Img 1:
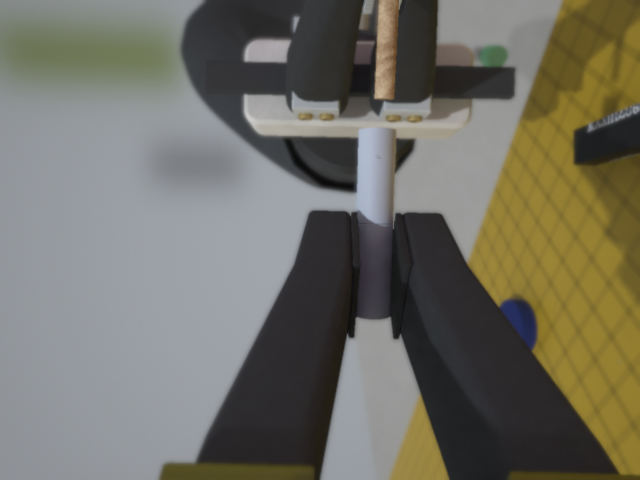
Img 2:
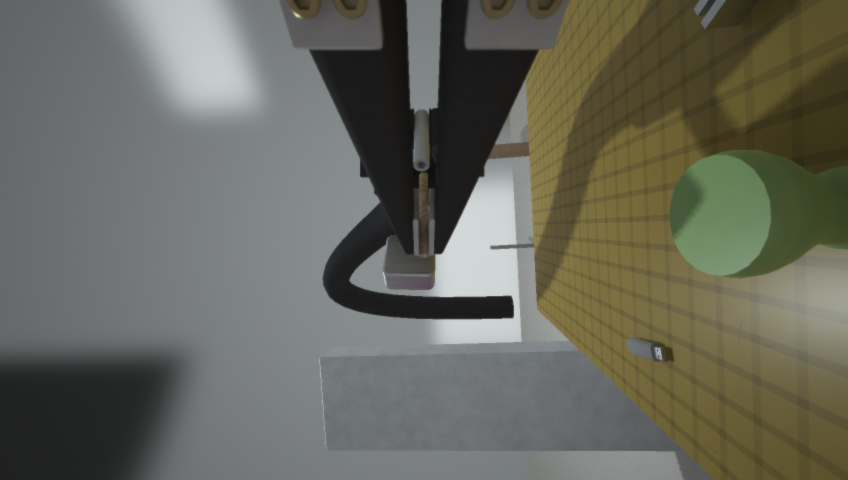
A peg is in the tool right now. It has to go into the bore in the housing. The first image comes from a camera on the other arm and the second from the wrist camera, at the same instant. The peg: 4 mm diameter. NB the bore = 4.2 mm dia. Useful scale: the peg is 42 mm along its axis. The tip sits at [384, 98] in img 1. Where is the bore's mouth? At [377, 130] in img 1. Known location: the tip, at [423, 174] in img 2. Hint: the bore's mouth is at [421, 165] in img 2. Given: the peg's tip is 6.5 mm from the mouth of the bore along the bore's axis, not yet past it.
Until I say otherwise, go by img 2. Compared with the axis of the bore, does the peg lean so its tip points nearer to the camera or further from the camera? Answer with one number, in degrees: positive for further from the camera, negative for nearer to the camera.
-8
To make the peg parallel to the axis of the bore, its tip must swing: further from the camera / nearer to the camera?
further
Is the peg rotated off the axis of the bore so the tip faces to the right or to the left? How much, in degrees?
0 degrees
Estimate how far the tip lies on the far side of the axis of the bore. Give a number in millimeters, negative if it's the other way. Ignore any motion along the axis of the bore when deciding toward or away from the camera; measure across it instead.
0.0
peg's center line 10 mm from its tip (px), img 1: [386, 47]
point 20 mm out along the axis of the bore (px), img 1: [380, 32]
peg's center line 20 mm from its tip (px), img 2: [423, 211]
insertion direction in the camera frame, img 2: [0.00, -0.83, 0.55]
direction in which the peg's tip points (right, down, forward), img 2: [0.00, -0.90, 0.43]
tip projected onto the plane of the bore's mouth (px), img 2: [423, 165]
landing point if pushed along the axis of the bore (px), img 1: [383, 130]
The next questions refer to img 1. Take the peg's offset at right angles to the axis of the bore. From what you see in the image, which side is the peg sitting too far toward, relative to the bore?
The right
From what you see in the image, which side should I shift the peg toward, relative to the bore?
The left
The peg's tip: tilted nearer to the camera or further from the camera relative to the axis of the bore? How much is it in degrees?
further, 8 degrees
